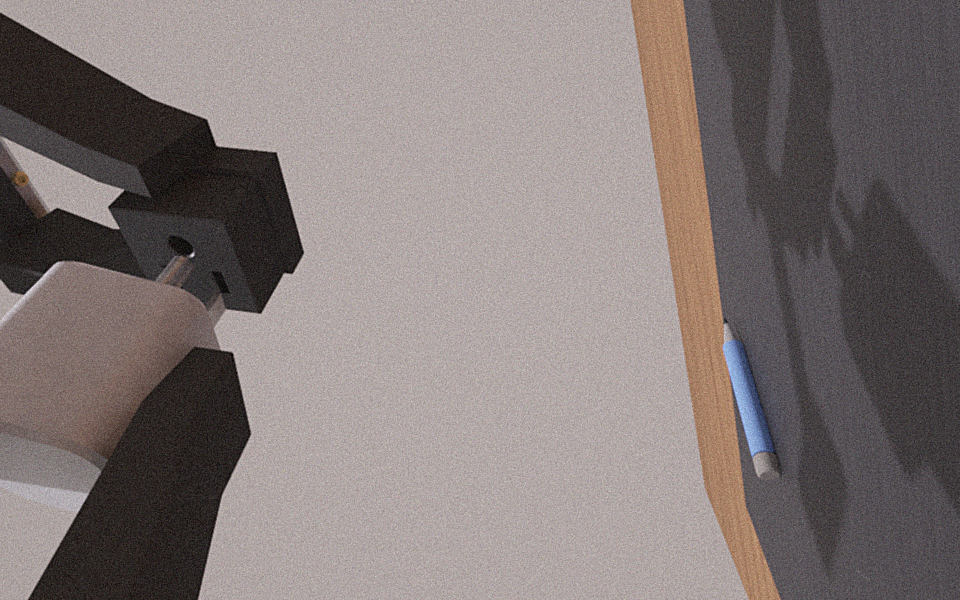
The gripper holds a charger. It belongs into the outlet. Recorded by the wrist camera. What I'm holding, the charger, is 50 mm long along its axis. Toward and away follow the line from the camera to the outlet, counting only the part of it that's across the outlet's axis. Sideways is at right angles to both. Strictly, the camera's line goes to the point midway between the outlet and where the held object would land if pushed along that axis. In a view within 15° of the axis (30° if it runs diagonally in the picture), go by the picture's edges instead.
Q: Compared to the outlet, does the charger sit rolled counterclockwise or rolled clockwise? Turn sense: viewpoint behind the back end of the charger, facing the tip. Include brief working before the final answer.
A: Across its tip, its midline runs from (161, 271) to (220, 286)
Matched to the outlet, that would run from (163, 274) to (219, 283)
So it's rolled about 9° clockwise
Final answer: clockwise

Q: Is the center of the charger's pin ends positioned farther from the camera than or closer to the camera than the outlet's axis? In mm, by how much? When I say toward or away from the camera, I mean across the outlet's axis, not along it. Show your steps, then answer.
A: Tip at (190, 279), outlet at (188, 265)
Gap along the axis ≈ 4.8 mm
Pushed straight in, it lands at (200, 265)
Its miss has a component of 6.1 px closer to the camera
Scale that way ≈ 2.48 px/mm
Offset = 6.1 / 2.48 = 2.5 mm
Final answer: closer, 2.5 mm

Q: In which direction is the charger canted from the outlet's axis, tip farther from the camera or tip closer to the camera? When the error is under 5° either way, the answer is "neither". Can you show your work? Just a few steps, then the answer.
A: Tip at (190, 279)
30 mm back along its center line: (112, 385)
If it were straight, that would be at (115, 383)
The difference has a component of 3.6 px farther from the camera
At about 2.23 px/mm, that's 3.6 / 2.23 = 1.6 mm
Its back end leans asin(1.6 / 30) = 3° that way, so its tip points closer to the camera
Final answer: neither

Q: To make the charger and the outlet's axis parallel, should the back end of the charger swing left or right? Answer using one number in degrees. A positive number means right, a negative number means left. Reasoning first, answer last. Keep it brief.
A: Tip at (190, 279)
30 mm back along its center line: (112, 385)
If it were straight, that would be at (115, 383)
The difference has a component of 1.0 px left
At about 5.54 px/mm, that's 1.0 / 5.54 = 0.2 mm
Its back end leans asin(0.2 / 30) = 0° that way
Final answer: 0

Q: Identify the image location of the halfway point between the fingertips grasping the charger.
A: (123, 378)

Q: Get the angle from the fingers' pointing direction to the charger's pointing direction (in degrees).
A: 16°

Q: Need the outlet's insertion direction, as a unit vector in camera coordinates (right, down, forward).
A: [0.16, -0.71, 0.68]

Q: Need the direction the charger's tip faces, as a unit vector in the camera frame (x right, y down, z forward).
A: [0.19, -0.73, 0.65]

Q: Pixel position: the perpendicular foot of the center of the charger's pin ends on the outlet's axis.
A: (178, 279)
